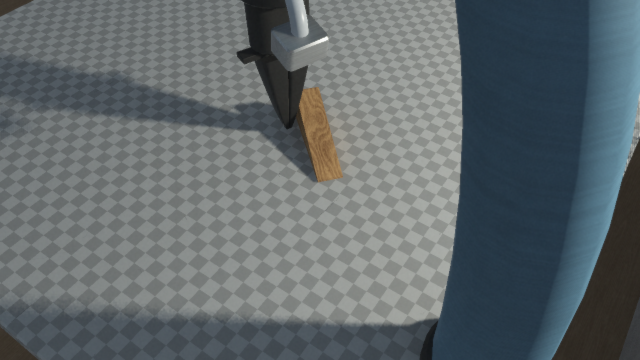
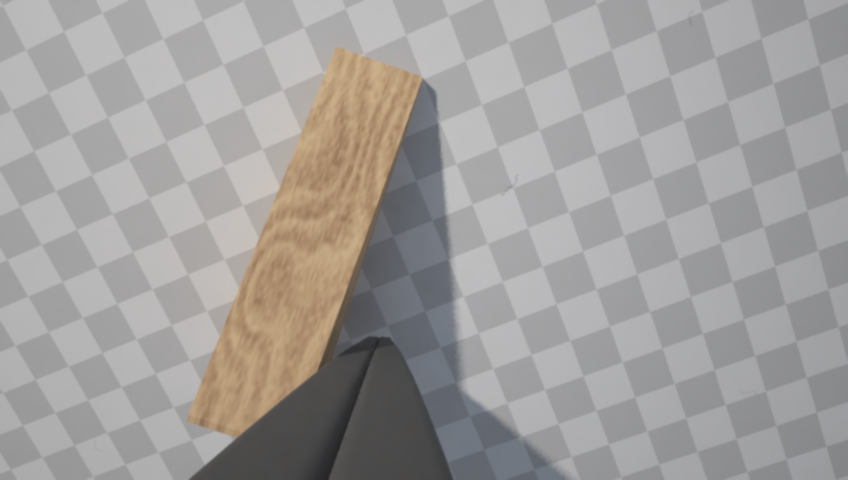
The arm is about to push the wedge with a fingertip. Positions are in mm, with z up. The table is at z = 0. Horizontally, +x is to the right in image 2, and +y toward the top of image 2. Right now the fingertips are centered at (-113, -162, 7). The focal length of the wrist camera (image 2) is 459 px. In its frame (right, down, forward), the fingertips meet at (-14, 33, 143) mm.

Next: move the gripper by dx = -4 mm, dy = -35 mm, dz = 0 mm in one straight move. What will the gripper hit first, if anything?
Nothing
